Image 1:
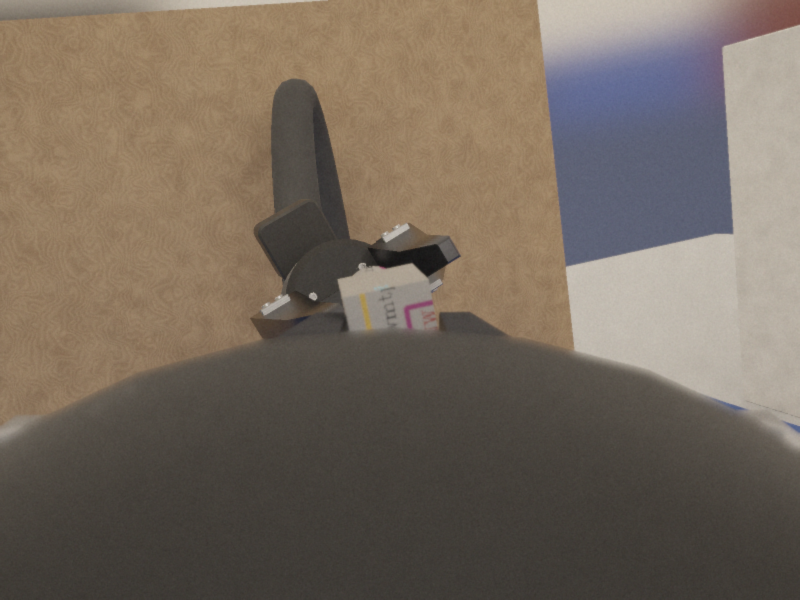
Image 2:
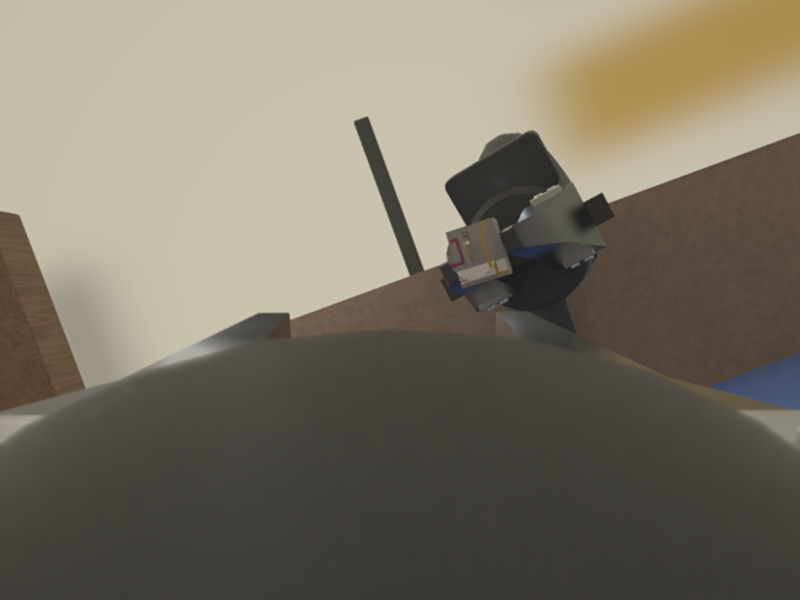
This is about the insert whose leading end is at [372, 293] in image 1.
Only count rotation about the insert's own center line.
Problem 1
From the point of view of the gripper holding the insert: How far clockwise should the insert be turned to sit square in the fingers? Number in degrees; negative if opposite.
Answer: +10.8
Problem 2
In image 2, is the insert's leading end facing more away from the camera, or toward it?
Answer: Toward
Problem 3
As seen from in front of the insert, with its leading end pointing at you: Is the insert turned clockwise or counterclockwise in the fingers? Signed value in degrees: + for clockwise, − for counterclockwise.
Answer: +10.8
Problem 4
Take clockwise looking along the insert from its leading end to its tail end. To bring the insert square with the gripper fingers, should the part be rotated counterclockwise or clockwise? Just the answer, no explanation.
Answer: Counterclockwise
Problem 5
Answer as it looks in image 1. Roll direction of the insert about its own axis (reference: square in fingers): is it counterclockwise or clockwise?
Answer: Counterclockwise
